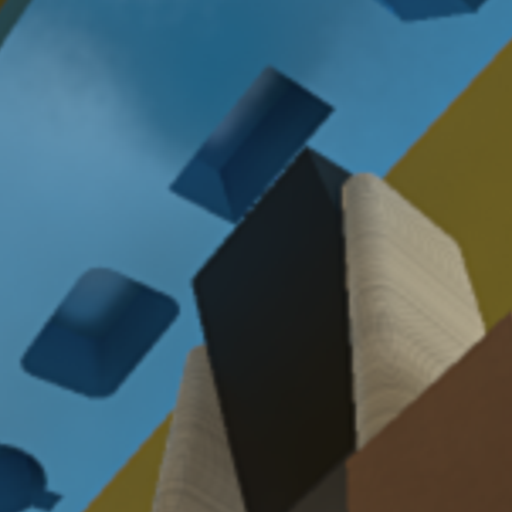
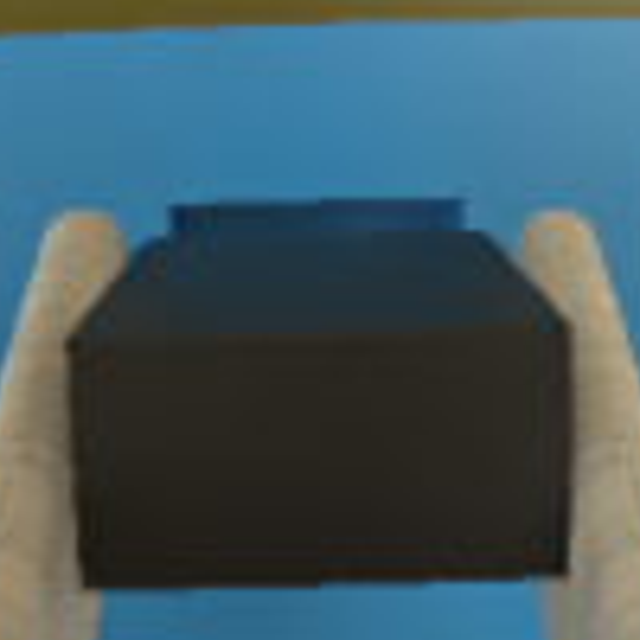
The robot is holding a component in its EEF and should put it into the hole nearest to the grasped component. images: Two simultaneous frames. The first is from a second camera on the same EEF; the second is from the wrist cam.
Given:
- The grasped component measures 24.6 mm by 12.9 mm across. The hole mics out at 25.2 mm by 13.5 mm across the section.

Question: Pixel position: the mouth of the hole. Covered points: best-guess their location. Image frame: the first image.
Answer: (250, 148)
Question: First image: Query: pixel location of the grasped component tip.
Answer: (283, 233)
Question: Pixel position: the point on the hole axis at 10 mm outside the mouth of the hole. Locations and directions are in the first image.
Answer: (263, 183)
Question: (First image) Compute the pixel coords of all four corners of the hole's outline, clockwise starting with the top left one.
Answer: (268, 64), (336, 108), (235, 225), (167, 189)
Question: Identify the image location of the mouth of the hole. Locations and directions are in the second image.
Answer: (317, 278)
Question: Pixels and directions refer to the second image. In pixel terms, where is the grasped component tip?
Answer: (316, 320)
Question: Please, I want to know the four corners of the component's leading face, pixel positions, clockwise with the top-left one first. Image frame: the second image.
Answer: (145, 238), (483, 229), (485, 402), (152, 411)
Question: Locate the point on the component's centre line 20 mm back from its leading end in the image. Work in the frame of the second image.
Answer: (318, 372)
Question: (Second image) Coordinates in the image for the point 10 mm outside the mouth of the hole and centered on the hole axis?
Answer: (317, 295)
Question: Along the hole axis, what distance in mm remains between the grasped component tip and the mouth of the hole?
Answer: 22.7 mm
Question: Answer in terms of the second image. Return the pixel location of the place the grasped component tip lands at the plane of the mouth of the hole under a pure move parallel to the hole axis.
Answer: (316, 278)
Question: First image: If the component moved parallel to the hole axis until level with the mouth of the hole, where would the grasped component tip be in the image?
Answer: (251, 148)
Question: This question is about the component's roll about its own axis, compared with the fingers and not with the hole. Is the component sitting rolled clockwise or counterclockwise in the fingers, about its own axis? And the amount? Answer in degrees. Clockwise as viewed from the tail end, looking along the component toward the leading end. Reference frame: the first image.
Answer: 2° counterclockwise
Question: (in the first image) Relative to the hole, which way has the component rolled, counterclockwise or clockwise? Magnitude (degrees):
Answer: 0°
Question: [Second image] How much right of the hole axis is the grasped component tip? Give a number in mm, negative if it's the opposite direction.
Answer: -0.1
